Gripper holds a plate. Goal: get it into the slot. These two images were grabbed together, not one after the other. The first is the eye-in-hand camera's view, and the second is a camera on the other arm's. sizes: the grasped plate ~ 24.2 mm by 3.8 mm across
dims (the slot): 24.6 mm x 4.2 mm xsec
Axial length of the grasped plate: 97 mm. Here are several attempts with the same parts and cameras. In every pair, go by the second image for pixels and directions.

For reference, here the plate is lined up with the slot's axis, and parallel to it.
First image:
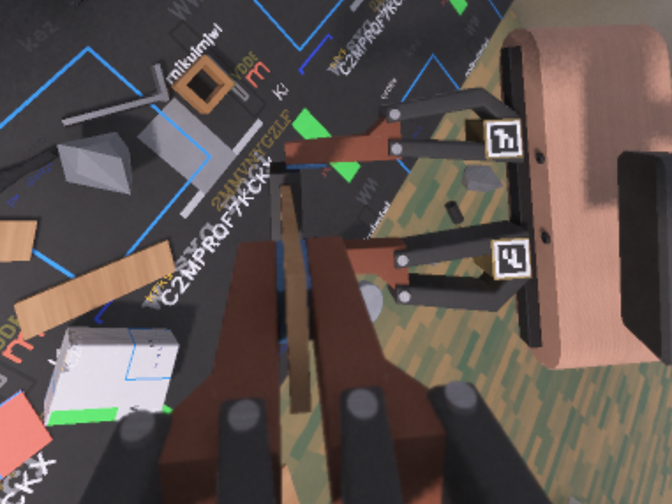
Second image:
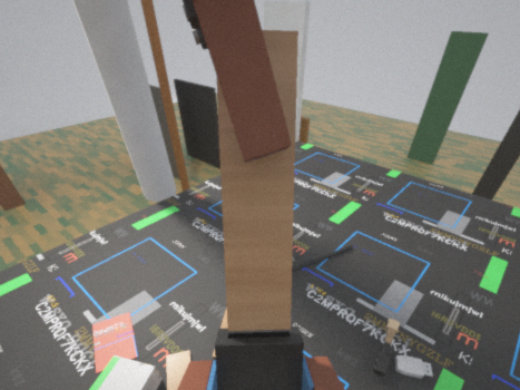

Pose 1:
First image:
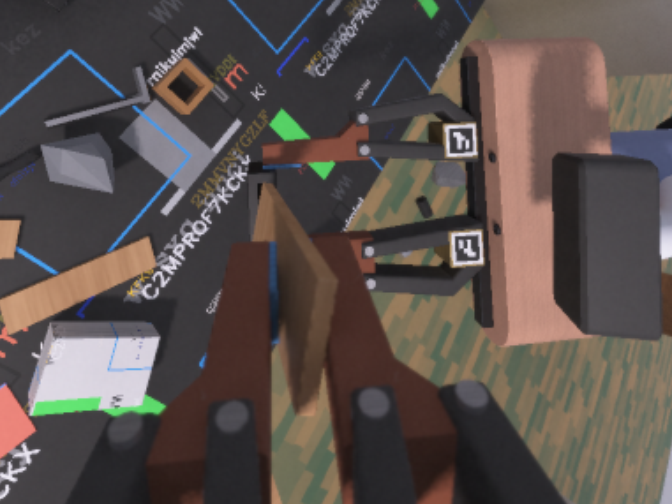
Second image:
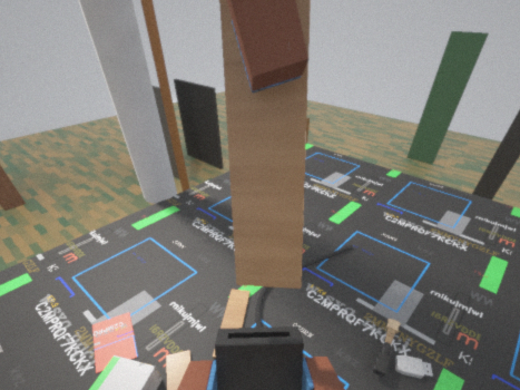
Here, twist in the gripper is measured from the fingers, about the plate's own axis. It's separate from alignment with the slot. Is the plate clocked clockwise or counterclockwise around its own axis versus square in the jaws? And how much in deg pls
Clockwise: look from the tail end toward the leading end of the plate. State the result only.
Clockwise, 13 degrees

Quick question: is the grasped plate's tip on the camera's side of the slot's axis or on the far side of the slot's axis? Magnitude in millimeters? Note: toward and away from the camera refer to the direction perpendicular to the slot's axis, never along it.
Far side, 1 mm

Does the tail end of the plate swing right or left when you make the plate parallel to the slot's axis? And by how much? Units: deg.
Right, 1 degree

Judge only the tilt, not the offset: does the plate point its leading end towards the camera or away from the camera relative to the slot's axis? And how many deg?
Away, 5 degrees

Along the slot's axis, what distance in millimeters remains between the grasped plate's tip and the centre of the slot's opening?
21 mm

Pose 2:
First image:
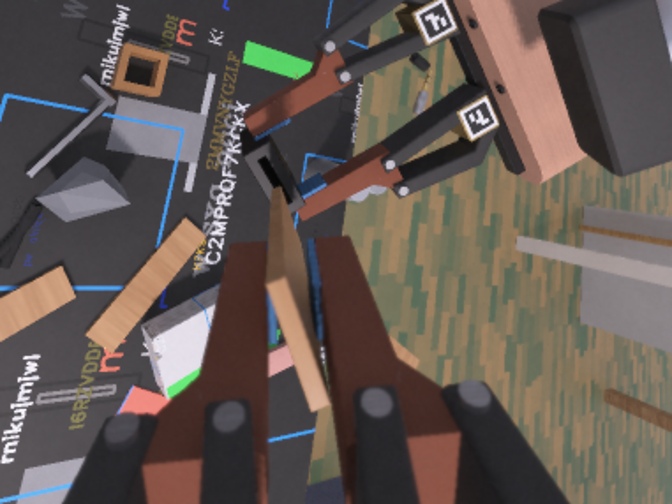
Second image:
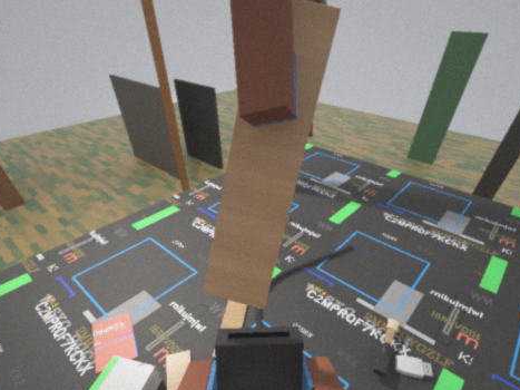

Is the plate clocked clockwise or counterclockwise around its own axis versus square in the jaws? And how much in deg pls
Counterclockwise, 18 degrees

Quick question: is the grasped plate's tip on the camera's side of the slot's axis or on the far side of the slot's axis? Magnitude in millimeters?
Far side, 2 mm

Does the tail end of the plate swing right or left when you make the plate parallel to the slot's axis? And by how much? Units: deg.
Left, 14 degrees

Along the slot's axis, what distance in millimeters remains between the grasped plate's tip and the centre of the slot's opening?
14 mm

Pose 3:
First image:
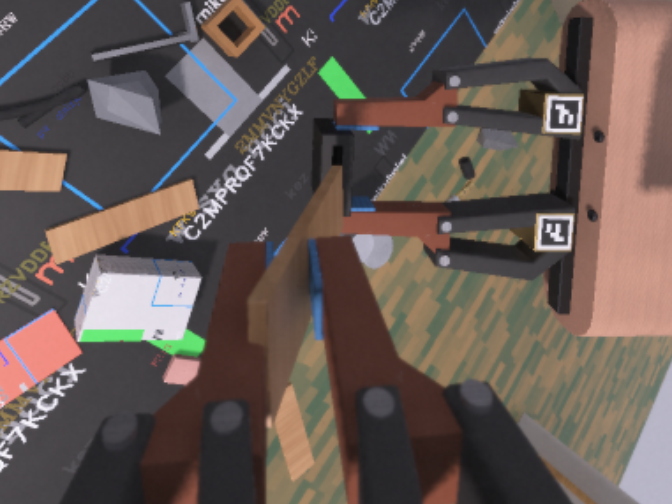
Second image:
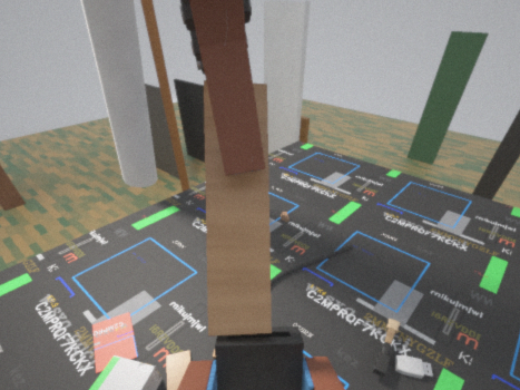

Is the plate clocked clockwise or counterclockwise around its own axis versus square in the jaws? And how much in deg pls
0 degrees

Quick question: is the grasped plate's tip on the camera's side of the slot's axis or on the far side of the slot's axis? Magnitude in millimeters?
Camera's side, 1 mm

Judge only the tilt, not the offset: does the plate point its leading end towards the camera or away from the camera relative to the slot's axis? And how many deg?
Towards, 16 degrees

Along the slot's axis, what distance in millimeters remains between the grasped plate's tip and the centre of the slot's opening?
1 mm
